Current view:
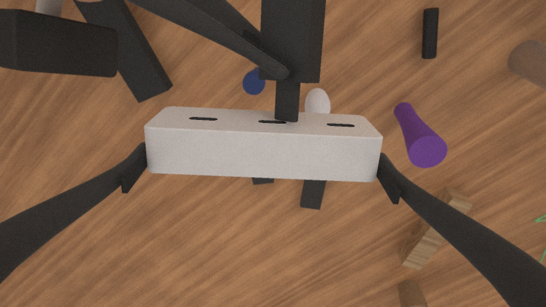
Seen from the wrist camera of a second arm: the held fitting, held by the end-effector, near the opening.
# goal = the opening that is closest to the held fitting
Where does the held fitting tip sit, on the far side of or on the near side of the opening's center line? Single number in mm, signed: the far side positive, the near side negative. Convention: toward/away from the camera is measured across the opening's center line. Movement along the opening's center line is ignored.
1
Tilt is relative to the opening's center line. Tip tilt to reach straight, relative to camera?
7° away from the camera.
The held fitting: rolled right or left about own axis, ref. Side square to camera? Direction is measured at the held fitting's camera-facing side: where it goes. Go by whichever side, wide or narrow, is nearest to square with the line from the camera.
left
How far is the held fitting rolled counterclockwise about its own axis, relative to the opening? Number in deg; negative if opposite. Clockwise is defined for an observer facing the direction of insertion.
-38
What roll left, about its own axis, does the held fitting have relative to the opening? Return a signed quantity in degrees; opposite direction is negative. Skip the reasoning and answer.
38
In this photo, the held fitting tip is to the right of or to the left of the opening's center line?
right
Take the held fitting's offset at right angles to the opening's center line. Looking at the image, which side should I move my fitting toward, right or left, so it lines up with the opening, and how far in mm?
Left, 6 mm
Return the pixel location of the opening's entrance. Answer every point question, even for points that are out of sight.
(272, 121)
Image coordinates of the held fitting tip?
(285, 120)
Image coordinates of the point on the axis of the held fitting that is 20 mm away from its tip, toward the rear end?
(288, 72)
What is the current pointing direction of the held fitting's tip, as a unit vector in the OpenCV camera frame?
[-0.05, 0.97, 0.24]
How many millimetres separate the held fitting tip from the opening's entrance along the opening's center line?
1 mm
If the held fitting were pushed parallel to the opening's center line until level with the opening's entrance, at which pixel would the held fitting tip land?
(285, 121)
